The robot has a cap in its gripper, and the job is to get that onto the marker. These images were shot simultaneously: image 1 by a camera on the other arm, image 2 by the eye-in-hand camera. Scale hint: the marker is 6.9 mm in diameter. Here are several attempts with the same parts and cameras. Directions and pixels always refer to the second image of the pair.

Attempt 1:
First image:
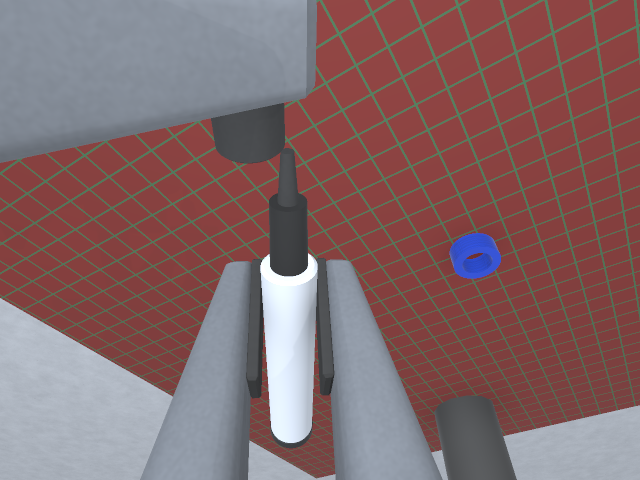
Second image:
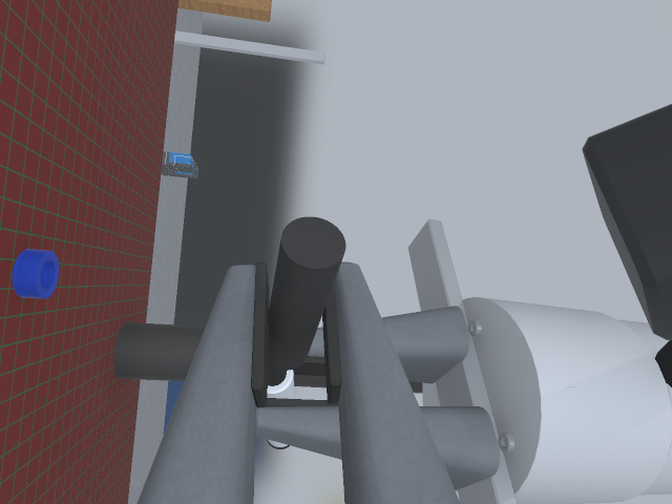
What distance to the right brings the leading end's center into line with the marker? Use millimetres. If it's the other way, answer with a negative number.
-3.4

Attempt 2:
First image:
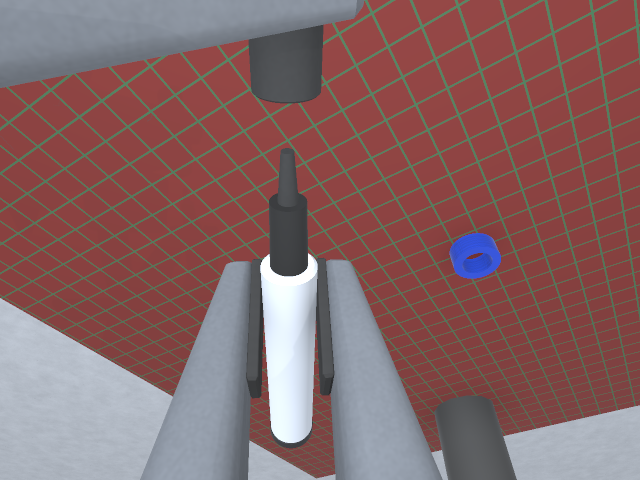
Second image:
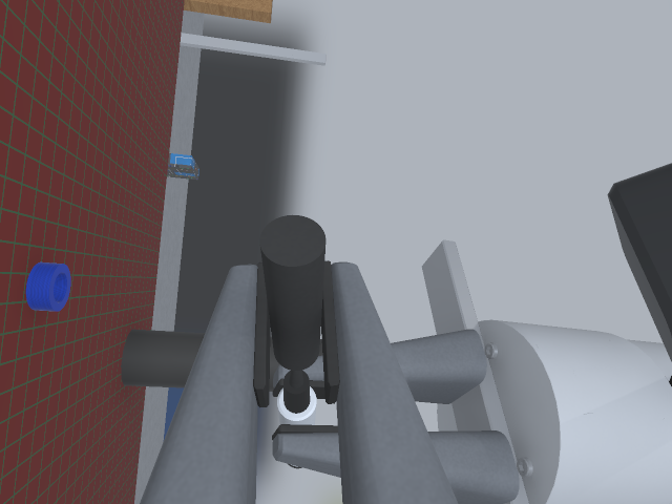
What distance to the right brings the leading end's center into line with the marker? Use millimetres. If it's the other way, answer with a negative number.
-0.3

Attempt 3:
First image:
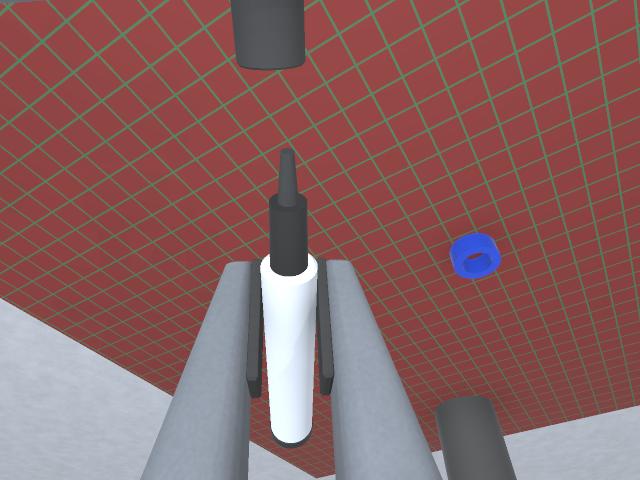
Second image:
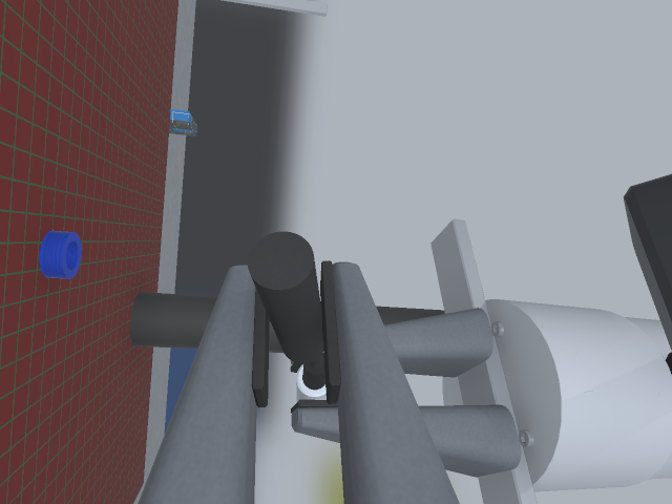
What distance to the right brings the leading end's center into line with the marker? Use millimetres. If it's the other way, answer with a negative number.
3.1
